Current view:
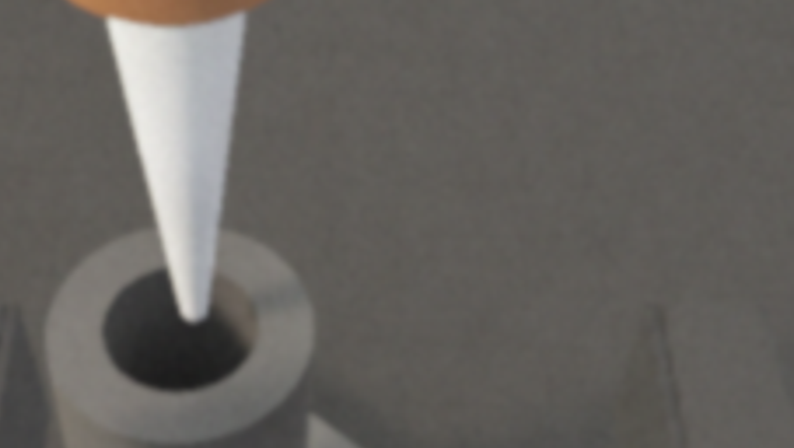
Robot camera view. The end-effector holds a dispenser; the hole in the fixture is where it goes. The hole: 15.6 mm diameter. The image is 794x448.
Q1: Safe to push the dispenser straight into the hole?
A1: No. Move the dispenser 1.5 mm left. Then slide it straight in.
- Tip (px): [194, 310]
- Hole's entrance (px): [180, 326]
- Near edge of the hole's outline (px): [184, 392]
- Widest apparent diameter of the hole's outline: 157 px
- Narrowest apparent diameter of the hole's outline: 126 px
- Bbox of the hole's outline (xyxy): [102, 265, 258, 393]
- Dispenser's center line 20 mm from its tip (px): [186, 174]
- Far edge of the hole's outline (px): [176, 265]
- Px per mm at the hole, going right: 10.1
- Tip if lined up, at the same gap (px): [179, 316]
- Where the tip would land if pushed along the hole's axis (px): [195, 320]
